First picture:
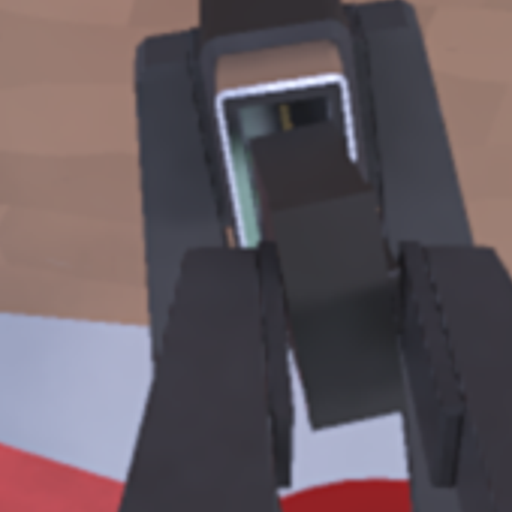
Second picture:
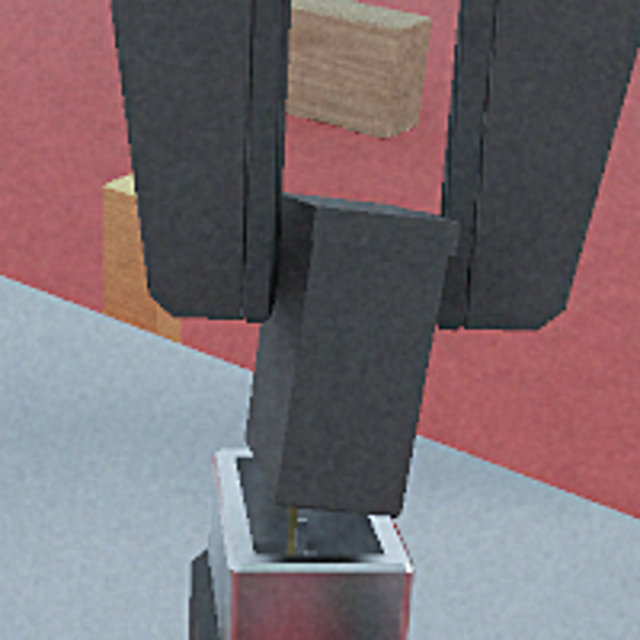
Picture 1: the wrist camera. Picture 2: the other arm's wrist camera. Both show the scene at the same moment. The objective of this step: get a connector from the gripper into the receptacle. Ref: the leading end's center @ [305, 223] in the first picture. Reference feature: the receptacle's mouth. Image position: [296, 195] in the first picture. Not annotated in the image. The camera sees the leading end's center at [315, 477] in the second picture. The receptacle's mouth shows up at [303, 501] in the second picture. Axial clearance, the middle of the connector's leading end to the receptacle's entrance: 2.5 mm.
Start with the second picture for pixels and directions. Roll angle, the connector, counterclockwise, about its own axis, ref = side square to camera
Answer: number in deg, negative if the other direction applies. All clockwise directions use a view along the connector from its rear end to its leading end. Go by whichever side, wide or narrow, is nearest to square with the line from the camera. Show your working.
Across its leading end, its midline runs from [257, 471] to [372, 483]
Square to the camera, that would run from [257, 469] to [373, 485]
So it's rolled about 10° counterclockwise
So: +10
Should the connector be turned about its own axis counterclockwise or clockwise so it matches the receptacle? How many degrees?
Clockwise, 1 deg
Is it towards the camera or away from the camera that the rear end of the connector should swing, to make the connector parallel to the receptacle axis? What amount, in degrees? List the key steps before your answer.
If it were straight, the connector would be seen about 71° from end-on
It's seen about 78° from end-on
Its rear end leans 78 - 71 = 7° away from the camera, so its leading end points towards the camera
So: Towards, 7 deg
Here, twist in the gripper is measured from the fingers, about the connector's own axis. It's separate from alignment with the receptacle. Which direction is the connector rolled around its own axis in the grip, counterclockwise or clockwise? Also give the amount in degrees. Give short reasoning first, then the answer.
Across its leading end, its midline runs from [257, 471] to [372, 483]
Square in the fingers, that would run from [257, 469] to [373, 485]
So it's rolled about 10° counterclockwise
So: Counterclockwise, 10 deg
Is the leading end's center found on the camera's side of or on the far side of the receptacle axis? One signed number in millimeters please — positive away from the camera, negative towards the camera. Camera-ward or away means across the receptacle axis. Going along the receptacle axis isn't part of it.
-1.8
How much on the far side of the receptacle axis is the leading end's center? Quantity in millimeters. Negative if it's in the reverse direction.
-1.8
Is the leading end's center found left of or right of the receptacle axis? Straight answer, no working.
Right
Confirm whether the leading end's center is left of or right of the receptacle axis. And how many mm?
Right, 0.8 mm
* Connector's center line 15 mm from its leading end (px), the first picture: [333, 293]
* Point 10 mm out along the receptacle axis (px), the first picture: [303, 250]
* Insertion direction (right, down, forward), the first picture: [-0.01, -0.51, 0.86]
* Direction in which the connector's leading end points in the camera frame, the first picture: [-0.10, -0.39, 0.91]
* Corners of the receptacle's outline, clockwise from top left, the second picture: [234, 455], [344, 455], [386, 555], [254, 555]
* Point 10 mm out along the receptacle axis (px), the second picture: [311, 369]
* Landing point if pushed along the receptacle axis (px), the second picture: [313, 510]
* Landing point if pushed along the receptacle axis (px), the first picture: [304, 210]
